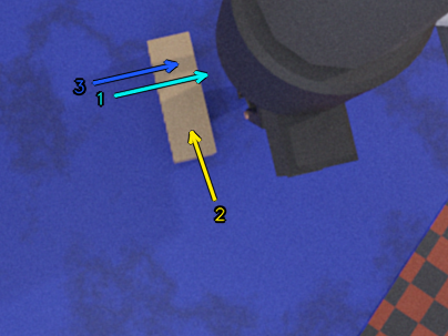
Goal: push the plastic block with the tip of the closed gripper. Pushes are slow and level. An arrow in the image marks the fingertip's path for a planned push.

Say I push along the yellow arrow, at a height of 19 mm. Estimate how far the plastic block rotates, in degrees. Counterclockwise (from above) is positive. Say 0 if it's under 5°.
0

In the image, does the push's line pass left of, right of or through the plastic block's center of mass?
Through it

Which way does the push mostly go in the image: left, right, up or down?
up

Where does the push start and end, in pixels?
From (214, 199) to (191, 132)
